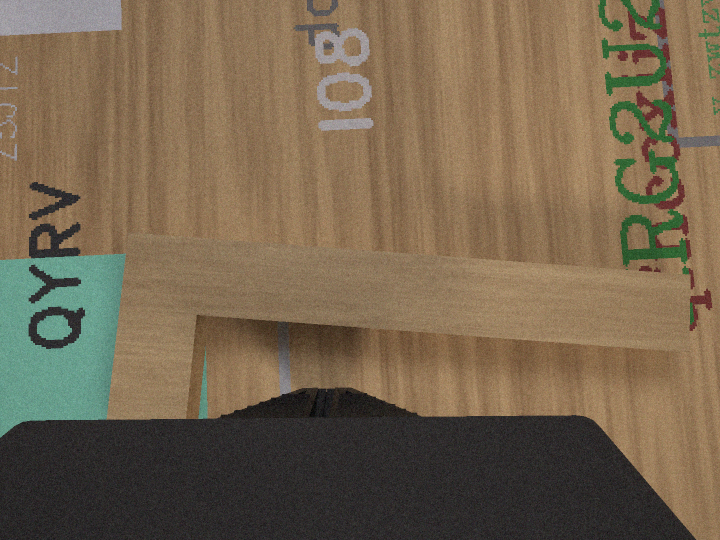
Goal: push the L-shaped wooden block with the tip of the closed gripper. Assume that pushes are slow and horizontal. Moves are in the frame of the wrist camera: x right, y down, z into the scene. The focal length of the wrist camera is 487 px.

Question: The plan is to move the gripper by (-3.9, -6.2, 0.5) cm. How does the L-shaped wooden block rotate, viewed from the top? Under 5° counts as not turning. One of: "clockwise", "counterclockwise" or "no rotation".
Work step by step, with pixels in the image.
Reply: The push goes from (327, 399) to (199, 194).
In the image, it goes mostly up.
The center of mass is at (348, 315).
The push's line passes left of the center of mass.
Pushing up, left of the center of mass, turns it clockwise.
Answer: clockwise

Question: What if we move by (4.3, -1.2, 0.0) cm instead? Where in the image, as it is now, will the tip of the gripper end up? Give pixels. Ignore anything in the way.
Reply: (472, 360)
